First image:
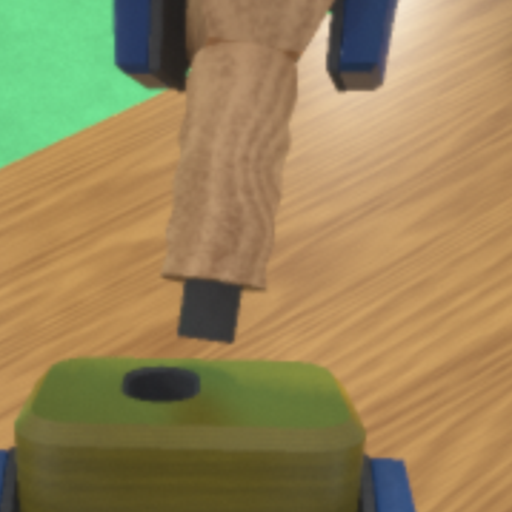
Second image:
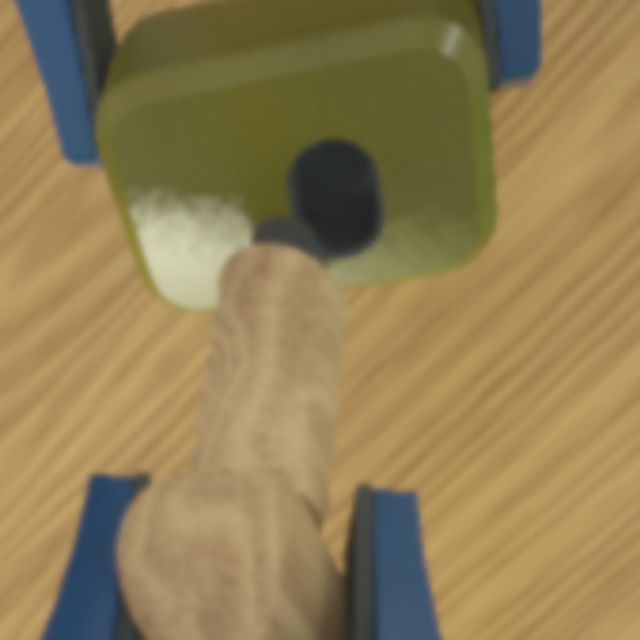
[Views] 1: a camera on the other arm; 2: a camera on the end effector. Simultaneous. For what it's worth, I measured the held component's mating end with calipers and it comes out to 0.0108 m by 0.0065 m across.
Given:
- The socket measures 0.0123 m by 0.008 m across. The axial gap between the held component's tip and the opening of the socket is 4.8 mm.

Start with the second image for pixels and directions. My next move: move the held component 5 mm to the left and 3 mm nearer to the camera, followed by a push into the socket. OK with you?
Not yet. That move goes the wrong way. Swing the held component's back end 4° to the right and 16° nearer to the camera, pivoting on its tip. Roll it 3° clockwise, as seen from its back end. Shift the held component 5 mm to the right and 3 mm nearer to the camera. Then slide it straight in.
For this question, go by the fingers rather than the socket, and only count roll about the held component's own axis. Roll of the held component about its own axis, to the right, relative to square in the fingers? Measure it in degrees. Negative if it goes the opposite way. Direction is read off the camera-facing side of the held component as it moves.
-19
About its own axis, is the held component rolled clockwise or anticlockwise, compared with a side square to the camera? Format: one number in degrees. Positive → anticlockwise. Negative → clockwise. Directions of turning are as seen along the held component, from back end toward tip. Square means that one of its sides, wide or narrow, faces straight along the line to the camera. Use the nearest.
+20
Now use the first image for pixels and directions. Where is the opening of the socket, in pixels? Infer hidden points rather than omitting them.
[161, 383]
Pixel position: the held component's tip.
[204, 340]
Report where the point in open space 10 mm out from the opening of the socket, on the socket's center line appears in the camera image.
[161, 298]
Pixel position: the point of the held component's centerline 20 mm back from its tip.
[230, 162]
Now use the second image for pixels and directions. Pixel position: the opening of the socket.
[336, 201]
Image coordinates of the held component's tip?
[289, 252]
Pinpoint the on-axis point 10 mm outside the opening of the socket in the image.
[335, 257]
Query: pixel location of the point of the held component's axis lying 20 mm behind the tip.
[268, 420]
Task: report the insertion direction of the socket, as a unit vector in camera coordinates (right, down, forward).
[0.07, -0.75, 0.66]
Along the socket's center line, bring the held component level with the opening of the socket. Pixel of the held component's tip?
[290, 226]
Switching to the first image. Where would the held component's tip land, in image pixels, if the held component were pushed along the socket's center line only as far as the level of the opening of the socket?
[203, 379]
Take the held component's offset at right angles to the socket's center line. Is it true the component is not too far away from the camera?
No
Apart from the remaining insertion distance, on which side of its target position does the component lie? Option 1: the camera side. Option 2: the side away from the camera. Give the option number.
2
